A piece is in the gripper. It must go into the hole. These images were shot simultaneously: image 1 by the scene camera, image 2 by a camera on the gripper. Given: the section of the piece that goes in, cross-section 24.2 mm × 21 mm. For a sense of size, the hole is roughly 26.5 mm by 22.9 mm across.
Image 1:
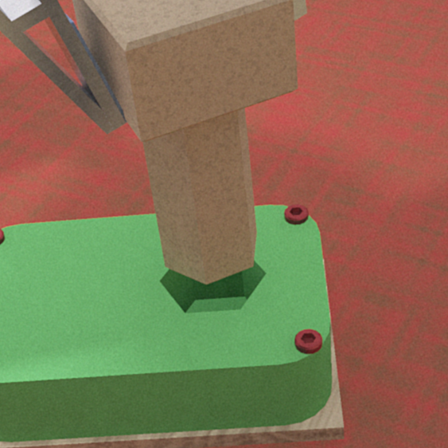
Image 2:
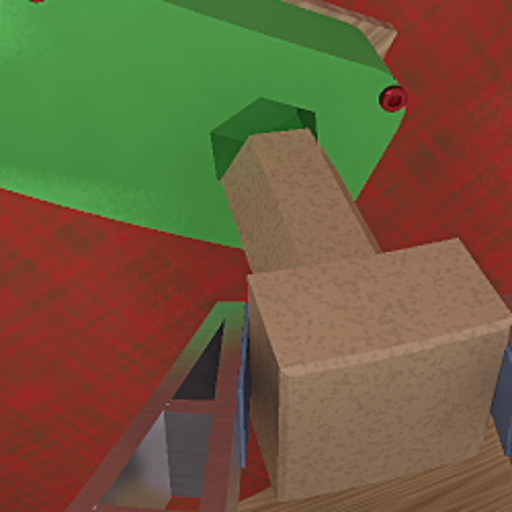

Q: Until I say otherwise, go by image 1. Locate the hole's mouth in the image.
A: (212,277)

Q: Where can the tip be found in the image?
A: (212,253)

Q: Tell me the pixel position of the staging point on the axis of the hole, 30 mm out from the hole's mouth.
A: (199,183)

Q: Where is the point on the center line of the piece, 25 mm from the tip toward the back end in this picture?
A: (200,169)

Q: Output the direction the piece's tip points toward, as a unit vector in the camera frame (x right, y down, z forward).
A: [0.11, 0.76, 0.64]

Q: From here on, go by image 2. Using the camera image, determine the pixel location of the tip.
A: (277,170)

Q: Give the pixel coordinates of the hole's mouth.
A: (265,146)

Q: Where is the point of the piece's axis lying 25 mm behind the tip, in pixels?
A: (309,243)

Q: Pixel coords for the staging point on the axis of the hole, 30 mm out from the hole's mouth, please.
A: (300,235)

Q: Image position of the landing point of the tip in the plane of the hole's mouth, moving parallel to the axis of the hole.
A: (268,147)

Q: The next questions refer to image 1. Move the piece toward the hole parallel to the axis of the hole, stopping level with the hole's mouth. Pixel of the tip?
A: (215,277)

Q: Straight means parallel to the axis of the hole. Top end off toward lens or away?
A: away

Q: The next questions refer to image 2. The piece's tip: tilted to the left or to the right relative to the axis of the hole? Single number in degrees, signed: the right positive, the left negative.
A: -1

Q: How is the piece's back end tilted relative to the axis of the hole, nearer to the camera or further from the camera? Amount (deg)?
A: 2 degrees nearer

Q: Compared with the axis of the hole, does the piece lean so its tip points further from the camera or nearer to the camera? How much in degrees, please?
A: 2 degrees further
